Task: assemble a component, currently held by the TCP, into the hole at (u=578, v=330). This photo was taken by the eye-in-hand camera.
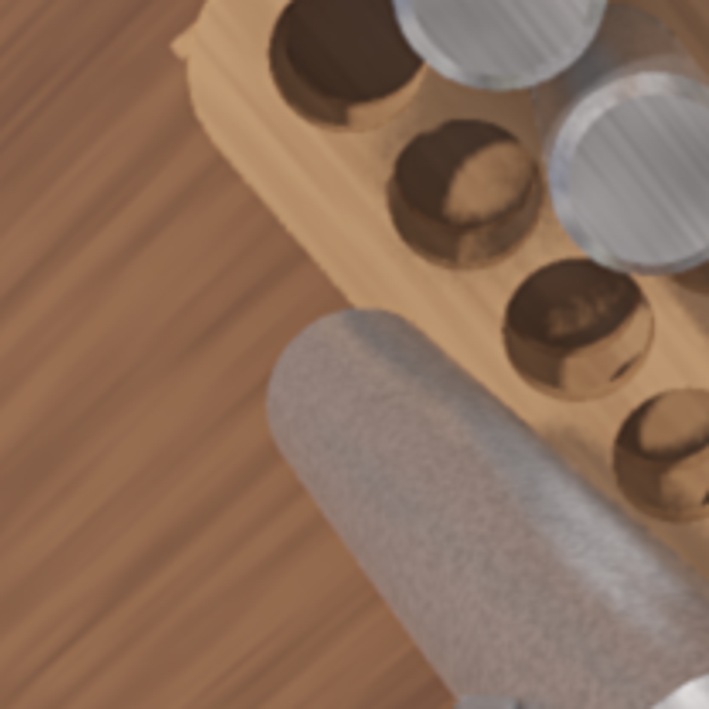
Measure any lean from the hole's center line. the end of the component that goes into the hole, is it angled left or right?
left
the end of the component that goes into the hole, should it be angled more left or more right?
right
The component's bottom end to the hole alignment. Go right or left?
Right
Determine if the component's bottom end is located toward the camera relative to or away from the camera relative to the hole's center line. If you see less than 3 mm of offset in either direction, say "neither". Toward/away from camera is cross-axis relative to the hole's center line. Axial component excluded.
Toward
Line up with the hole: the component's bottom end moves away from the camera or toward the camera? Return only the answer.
Away
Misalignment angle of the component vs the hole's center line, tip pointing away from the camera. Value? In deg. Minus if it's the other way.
1
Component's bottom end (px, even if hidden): (353, 393)
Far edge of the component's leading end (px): (356, 464)
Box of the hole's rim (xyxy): [501, 257, 654, 401]
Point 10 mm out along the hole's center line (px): (582, 352)
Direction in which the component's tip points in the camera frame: [-0.44, -0.26, 0.86]
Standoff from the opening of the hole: 45.7 mm
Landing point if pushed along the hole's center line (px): (373, 285)
